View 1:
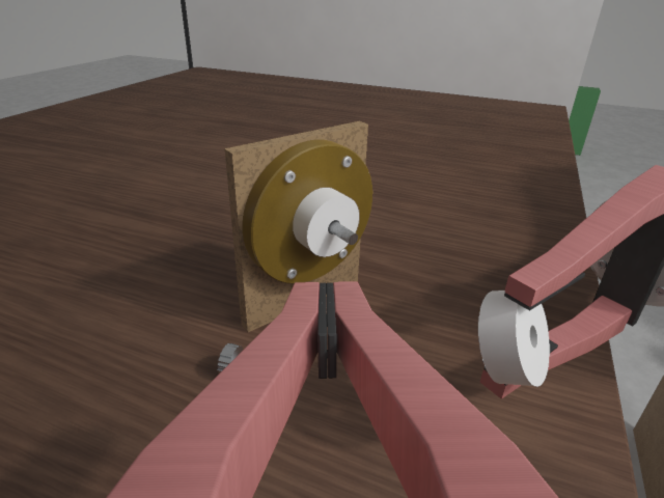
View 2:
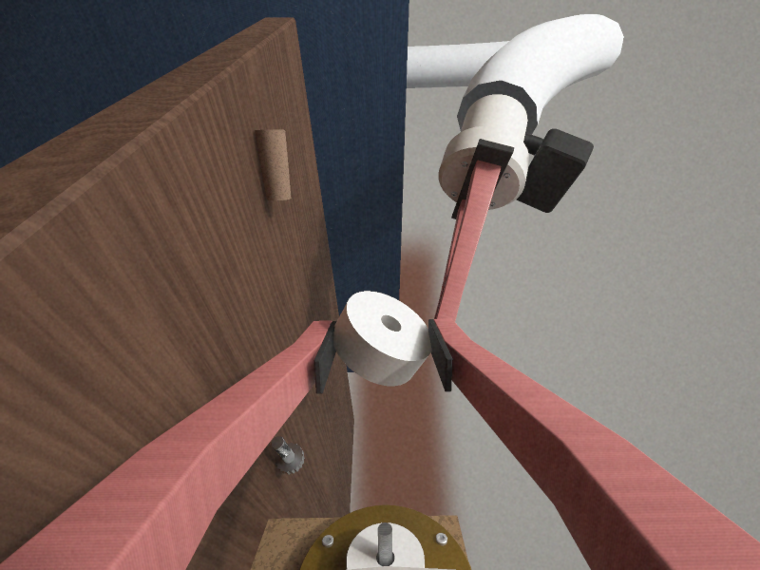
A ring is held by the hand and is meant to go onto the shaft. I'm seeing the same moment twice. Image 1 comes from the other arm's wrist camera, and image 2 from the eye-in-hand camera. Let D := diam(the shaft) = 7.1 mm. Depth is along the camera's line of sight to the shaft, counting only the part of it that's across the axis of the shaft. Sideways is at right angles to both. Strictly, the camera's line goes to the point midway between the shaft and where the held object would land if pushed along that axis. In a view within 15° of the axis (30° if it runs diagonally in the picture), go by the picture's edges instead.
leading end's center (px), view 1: [497, 336]
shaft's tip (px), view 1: [353, 239]
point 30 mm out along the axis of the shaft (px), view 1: [390, 263]
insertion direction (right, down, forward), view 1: [-0.61, -0.42, 0.68]
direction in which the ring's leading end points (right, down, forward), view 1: [-0.75, 0.14, 0.65]
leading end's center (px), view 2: [374, 348]
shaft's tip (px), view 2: [385, 529]
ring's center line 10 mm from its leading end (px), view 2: [385, 331]
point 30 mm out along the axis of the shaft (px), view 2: [384, 476]
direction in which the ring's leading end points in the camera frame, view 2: [-0.46, 0.75, 0.47]
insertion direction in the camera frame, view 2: [0.01, 0.97, 0.23]
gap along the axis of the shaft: 95 mm
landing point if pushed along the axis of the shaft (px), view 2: [378, 530]
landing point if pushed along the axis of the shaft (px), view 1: [354, 243]
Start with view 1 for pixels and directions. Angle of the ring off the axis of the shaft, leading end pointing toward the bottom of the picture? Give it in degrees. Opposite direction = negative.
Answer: 32.6
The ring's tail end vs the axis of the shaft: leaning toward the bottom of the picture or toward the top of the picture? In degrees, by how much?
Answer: up, 32.6°
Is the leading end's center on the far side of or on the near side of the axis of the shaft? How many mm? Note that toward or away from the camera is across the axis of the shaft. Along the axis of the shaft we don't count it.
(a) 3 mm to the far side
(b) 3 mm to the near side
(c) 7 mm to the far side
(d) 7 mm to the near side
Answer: a
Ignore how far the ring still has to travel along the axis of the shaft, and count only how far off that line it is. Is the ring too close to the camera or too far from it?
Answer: Too far
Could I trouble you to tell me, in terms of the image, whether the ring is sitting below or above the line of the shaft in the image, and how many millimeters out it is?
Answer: Below, 2 mm
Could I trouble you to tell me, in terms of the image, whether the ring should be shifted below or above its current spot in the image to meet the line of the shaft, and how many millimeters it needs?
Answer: Above, 2 mm
